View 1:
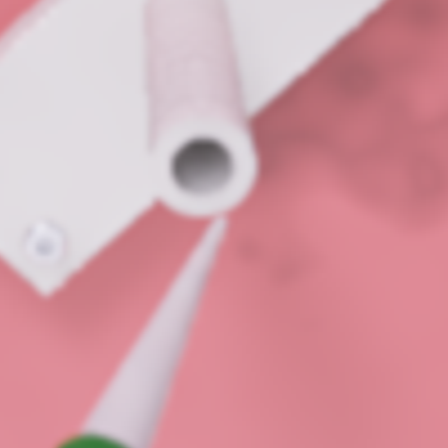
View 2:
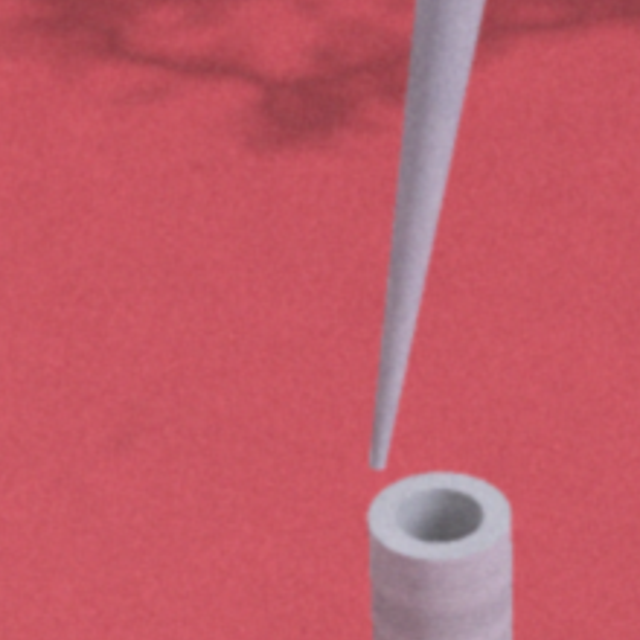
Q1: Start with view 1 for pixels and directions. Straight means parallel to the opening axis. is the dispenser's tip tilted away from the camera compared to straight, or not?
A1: yes
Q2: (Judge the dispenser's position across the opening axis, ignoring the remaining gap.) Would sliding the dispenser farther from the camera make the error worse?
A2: Yes
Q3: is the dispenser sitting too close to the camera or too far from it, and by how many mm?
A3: too far from the camera, 4.4 mm
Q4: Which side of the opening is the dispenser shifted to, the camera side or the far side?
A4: The far side, 4.4 mm.
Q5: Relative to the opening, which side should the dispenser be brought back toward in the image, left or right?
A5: Left
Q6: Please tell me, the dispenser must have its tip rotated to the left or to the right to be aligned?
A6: To the left.
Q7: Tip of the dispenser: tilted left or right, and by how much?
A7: Right by 13.3°
